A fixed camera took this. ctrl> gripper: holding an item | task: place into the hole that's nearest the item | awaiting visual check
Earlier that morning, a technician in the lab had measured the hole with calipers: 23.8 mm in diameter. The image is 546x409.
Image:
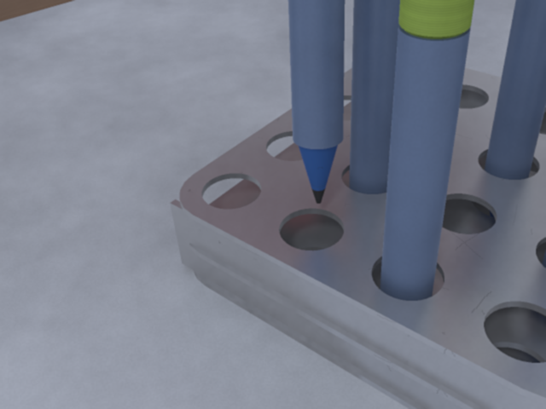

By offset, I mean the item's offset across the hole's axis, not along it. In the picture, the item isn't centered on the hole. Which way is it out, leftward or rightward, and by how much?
Rightward, 2.8 mm

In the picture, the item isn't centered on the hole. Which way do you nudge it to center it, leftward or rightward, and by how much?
Leftward, 2.8 mm

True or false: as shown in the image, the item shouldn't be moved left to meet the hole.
False

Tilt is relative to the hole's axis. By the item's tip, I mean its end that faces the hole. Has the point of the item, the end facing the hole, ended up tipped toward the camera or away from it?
Toward the camera

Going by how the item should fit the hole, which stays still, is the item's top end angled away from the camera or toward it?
The top end is angled 7 degrees away from the camera.

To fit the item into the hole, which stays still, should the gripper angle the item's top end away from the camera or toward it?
Angle the top end 7 degrees toward the camera.

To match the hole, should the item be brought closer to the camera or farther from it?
Closer

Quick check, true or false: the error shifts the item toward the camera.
False
